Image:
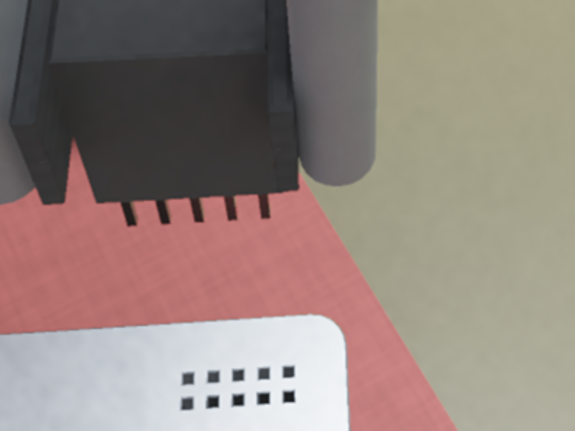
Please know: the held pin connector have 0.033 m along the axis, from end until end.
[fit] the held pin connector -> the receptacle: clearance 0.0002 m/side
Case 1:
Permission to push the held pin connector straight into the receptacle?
Yes. It's lined up and straight, so push it straight in.
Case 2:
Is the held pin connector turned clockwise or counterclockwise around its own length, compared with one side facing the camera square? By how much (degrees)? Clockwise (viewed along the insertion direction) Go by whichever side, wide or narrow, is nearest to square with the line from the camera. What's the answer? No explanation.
Clockwise, 12°
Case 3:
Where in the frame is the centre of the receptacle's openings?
(238, 387)
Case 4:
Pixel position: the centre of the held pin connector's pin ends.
(200, 203)
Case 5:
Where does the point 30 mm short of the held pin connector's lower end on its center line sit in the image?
(166, 41)
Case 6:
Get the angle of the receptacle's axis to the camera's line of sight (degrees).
21°
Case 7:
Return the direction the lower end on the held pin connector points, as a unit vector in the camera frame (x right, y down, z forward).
[-0.04, 0.65, 0.76]
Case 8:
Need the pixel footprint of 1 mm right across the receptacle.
7.4
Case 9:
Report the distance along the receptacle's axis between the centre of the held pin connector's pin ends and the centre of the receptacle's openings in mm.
54 mm
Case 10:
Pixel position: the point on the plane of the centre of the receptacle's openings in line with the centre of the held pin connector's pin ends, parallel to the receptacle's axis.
(238, 387)
